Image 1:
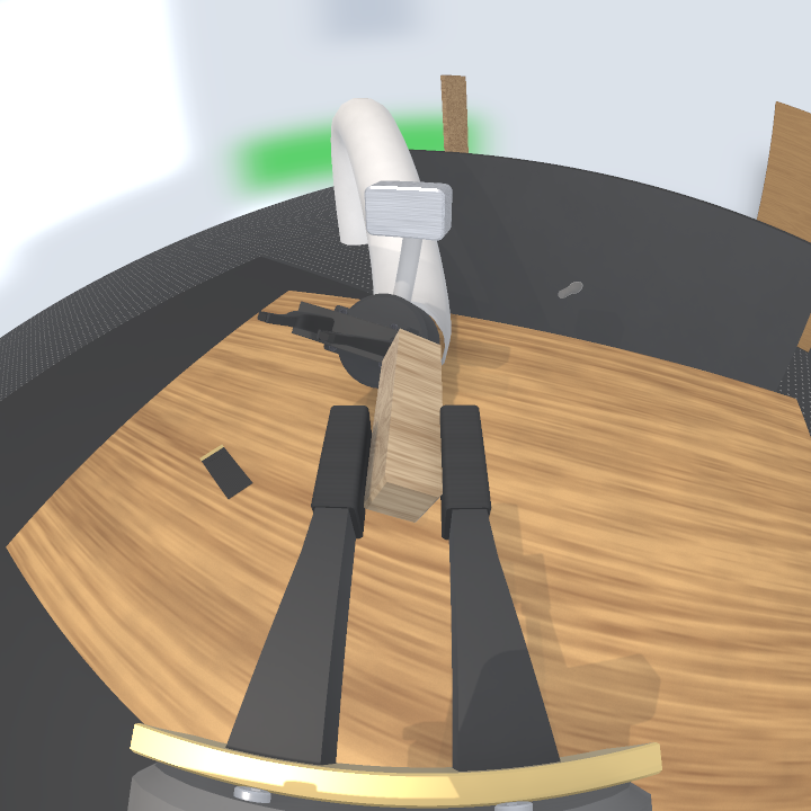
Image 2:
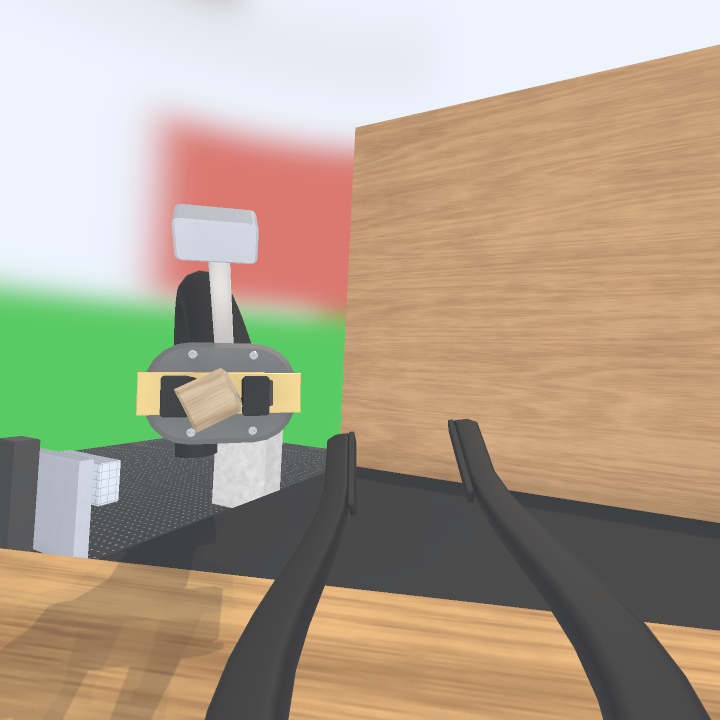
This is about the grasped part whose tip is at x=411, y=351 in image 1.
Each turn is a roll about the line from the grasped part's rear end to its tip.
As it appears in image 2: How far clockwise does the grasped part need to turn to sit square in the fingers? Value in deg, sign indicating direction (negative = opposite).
26
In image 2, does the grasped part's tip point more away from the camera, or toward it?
Toward
